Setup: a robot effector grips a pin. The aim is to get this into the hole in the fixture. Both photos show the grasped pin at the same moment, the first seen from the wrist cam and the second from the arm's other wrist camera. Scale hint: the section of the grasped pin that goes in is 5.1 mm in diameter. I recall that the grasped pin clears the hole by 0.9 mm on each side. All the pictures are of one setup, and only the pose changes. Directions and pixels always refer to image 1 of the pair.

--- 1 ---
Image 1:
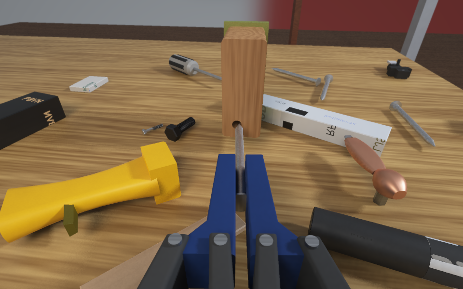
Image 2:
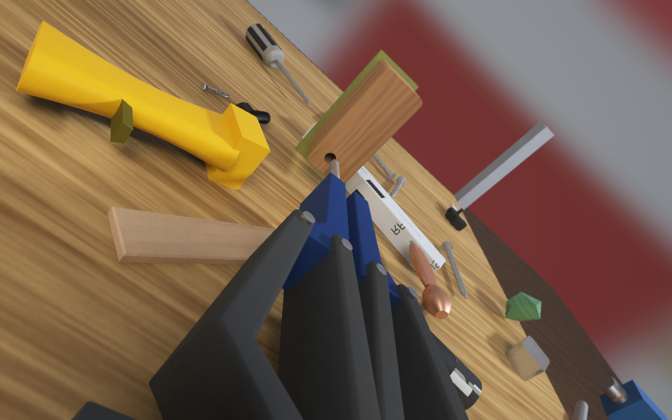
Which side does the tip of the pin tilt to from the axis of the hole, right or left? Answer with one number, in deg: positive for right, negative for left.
-3
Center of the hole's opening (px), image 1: x=236, y=124
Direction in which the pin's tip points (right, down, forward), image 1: [0.01, -0.55, 0.84]
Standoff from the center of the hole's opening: 1.8 mm

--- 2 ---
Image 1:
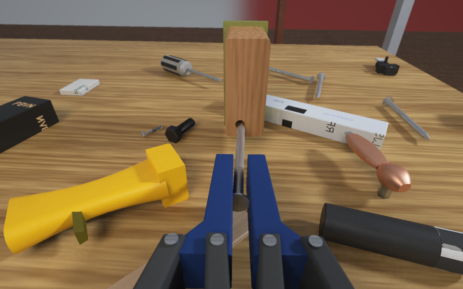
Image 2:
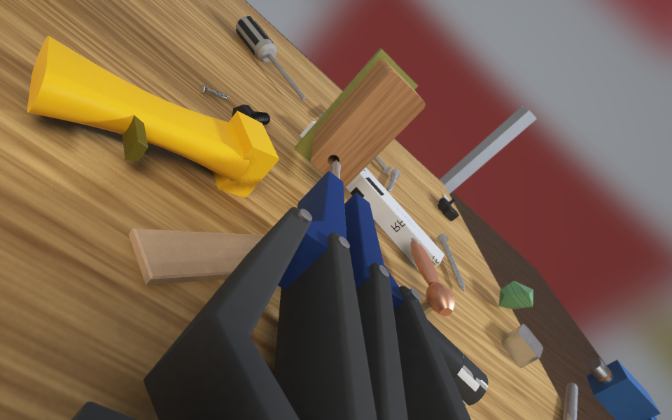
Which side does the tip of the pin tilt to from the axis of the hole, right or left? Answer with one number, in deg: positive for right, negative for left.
+2
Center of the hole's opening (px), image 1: x=240, y=124
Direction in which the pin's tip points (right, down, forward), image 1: [0.05, -0.55, 0.84]
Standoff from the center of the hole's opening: 2.1 mm

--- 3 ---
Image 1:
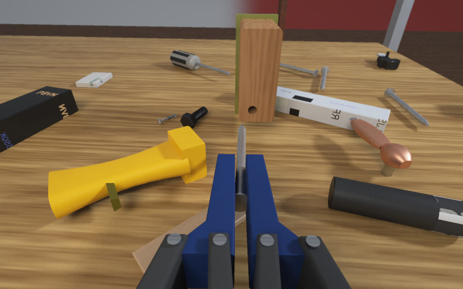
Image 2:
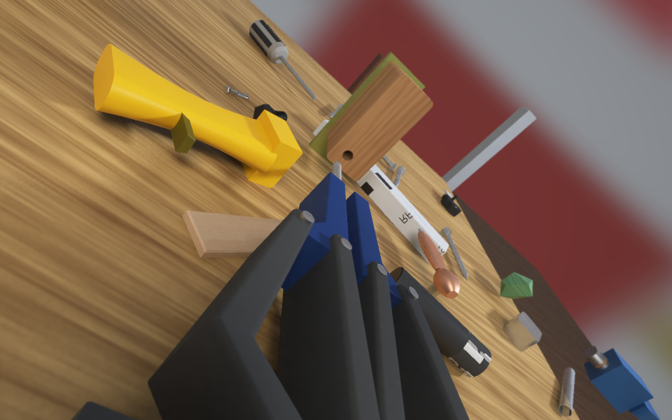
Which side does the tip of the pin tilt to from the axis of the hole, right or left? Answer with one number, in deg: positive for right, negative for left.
+2
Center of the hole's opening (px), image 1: x=252, y=110
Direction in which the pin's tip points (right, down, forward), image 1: [0.05, -0.55, 0.84]
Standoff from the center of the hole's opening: 20.0 mm

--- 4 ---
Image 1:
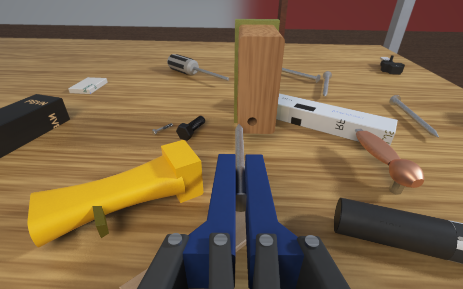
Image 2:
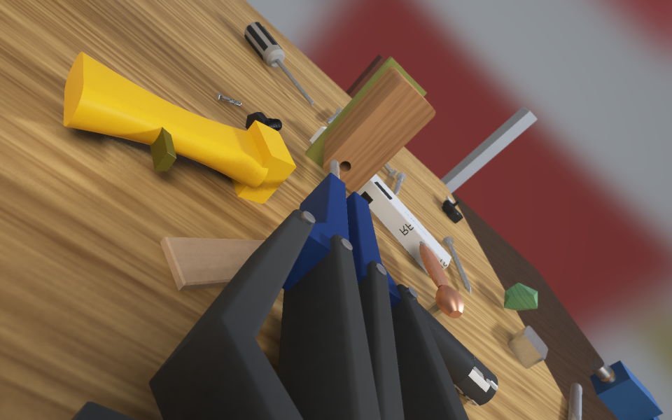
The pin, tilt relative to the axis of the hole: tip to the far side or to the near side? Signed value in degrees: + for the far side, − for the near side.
0
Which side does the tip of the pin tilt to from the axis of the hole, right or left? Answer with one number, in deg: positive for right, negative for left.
0
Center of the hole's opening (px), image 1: x=252, y=121
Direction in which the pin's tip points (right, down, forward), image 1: [0.01, -0.55, 0.84]
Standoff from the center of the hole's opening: 5.2 mm

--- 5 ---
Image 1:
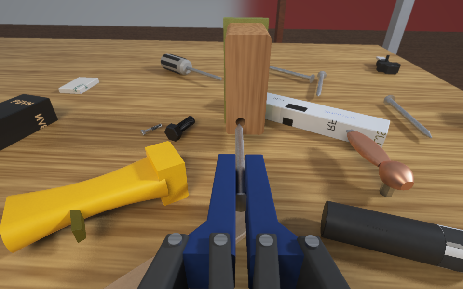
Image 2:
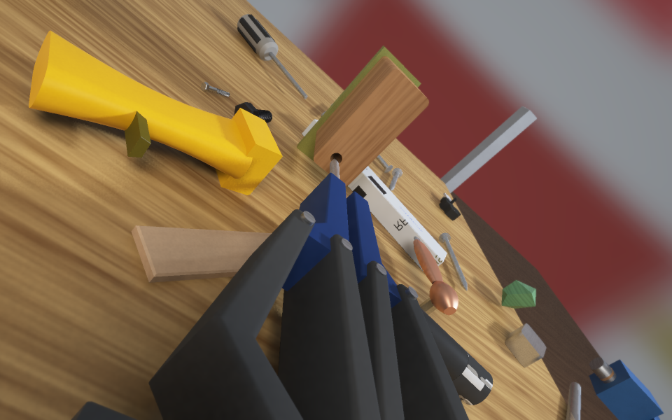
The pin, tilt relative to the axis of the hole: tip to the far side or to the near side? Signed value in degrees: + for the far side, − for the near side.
0
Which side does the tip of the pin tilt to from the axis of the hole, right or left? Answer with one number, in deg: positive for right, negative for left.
0
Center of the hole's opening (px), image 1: x=240, y=122
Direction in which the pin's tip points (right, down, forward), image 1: [0.01, -0.55, 0.84]
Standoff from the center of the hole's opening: 1.3 mm

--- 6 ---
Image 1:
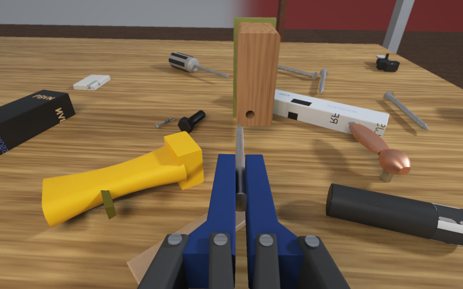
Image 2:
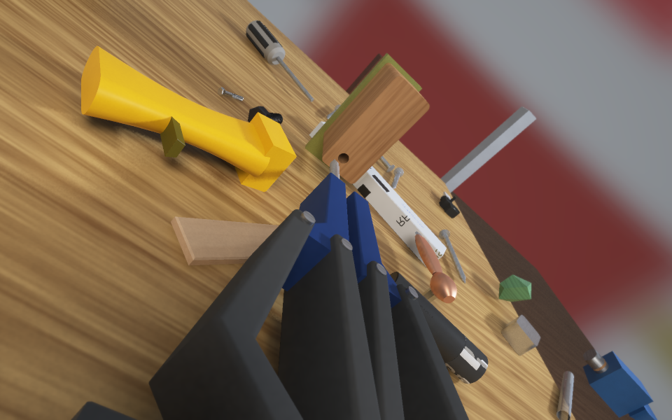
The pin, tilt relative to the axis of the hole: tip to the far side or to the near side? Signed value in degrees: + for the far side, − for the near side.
0
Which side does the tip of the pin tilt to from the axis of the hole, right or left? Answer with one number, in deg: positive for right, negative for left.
0
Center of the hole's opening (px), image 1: x=250, y=114
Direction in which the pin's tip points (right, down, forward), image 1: [0.02, -0.54, 0.84]
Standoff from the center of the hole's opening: 16.5 mm
